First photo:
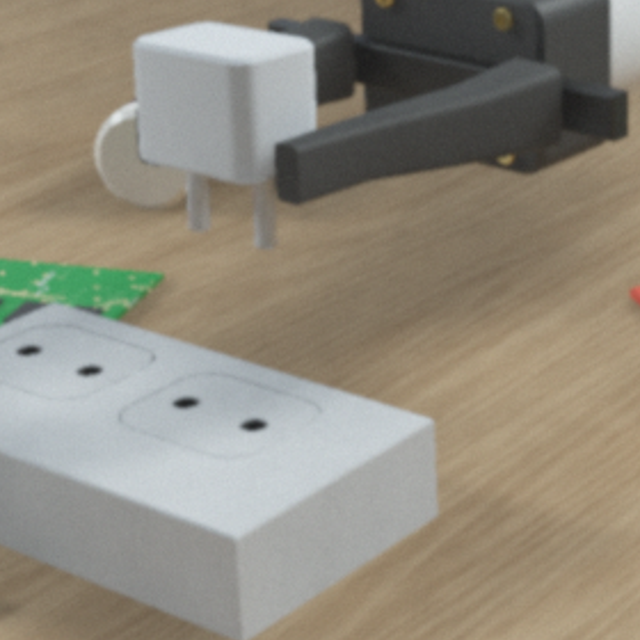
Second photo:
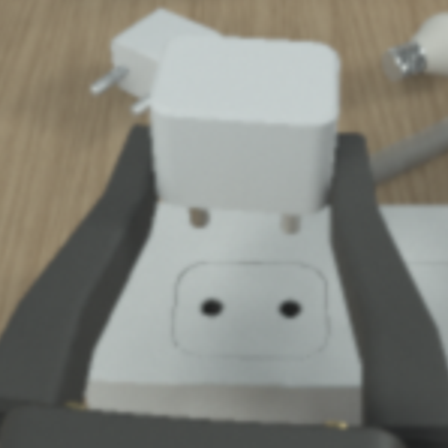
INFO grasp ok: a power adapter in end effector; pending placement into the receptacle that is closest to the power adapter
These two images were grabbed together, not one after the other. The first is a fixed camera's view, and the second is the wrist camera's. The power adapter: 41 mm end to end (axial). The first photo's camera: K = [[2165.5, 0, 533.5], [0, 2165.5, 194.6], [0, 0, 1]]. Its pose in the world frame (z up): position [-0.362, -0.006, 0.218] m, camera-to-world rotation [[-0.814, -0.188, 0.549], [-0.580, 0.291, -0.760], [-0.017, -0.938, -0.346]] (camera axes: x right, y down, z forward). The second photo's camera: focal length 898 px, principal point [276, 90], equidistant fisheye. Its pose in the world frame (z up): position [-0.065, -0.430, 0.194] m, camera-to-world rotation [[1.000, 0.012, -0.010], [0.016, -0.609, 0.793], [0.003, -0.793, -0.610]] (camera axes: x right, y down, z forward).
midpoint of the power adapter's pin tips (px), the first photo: [232, 238]
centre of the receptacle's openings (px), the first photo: [219, 413]
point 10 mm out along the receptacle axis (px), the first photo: [216, 369]
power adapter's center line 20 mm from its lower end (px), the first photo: [227, 143]
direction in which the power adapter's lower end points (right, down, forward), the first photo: [0.01, 0.96, 0.29]
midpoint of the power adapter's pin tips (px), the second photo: [244, 225]
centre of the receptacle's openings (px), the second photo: [250, 308]
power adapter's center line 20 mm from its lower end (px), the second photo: [245, 157]
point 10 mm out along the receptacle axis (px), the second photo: [250, 281]
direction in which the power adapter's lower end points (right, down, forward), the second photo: [-0.03, 0.76, 0.65]
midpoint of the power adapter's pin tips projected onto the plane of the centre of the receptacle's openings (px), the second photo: [248, 331]
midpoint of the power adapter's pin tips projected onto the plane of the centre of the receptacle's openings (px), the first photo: [244, 401]
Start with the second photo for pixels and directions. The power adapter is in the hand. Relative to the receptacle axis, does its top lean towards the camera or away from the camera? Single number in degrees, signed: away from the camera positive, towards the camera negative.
-3.3
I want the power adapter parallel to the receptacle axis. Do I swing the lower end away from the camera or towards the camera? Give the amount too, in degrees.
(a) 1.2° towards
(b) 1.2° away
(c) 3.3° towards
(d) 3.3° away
c
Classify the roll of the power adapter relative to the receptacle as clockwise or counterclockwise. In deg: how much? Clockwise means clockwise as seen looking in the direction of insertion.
2.4° clockwise
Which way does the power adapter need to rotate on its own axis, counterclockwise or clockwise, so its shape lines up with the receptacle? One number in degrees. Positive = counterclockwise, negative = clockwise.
+2.4
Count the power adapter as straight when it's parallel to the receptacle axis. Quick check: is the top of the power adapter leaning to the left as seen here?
No.
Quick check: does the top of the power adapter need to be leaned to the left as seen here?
Yes.
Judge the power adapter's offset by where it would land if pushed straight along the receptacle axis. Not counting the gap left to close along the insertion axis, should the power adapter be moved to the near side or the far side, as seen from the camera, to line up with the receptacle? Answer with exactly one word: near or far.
far
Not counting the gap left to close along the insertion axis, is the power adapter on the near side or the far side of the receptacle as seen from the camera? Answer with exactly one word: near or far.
near
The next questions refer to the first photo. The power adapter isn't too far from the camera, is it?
Yes, it is.
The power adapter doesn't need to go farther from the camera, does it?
No, it doesn't.
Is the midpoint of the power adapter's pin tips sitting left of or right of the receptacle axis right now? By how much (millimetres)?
5.2 mm right
